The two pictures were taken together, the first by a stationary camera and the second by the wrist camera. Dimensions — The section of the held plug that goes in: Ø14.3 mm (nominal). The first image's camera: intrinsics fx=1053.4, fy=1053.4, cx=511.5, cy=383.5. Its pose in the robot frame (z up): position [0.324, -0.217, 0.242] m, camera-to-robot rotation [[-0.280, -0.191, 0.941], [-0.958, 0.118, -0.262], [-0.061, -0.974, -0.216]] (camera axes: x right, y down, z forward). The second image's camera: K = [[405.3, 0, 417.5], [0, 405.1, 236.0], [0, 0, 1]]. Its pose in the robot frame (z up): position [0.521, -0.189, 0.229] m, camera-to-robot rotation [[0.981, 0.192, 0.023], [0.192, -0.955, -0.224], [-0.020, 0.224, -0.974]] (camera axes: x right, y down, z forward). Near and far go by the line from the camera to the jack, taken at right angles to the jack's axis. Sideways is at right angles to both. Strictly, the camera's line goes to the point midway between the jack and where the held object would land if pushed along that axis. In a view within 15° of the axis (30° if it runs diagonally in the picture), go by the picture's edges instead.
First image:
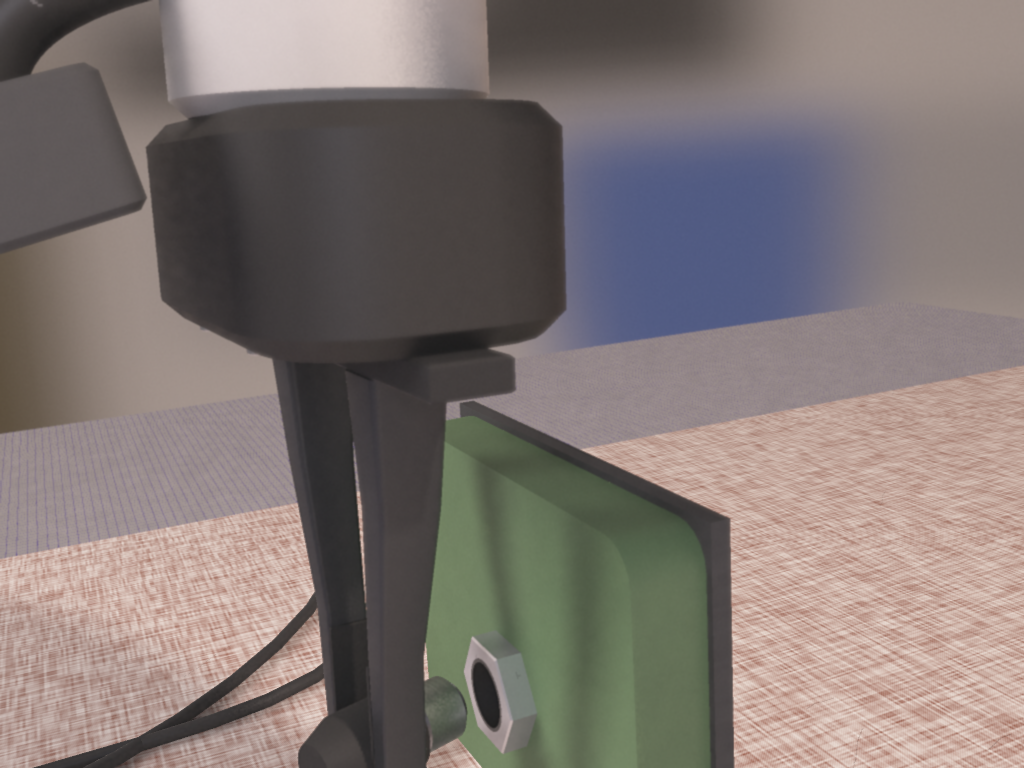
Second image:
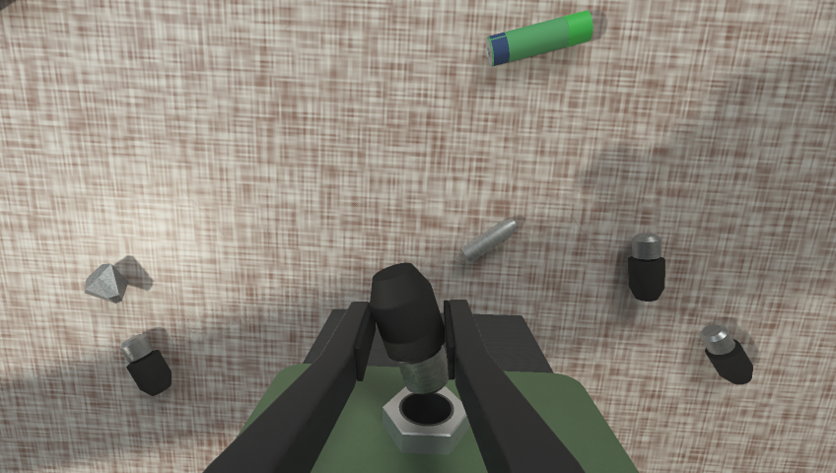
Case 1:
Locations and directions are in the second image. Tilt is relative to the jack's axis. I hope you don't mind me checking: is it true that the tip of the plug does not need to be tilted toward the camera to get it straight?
No

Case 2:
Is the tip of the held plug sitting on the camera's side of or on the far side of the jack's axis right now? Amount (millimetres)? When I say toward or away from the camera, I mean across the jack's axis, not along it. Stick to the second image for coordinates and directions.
0.3 mm to the far side

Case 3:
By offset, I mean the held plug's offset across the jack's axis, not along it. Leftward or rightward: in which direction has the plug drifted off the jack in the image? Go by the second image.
Rightward
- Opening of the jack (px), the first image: (486, 694)
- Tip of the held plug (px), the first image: (452, 703)
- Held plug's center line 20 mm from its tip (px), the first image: (381, 739)
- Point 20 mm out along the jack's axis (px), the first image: (402, 719)
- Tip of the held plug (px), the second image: (430, 383)
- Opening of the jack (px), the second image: (426, 407)
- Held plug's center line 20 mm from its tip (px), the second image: (410, 324)
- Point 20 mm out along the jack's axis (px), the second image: (428, 346)
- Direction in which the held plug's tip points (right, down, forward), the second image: [0.29, 0.93, 0.23]
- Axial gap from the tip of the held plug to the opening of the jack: 7.9 mm
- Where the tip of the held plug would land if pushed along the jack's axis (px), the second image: (429, 407)
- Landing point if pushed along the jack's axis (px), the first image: (484, 694)

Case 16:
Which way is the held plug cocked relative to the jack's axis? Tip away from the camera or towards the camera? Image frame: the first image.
Away

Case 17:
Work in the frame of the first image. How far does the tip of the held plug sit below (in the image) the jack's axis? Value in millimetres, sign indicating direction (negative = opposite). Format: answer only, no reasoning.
-0.3
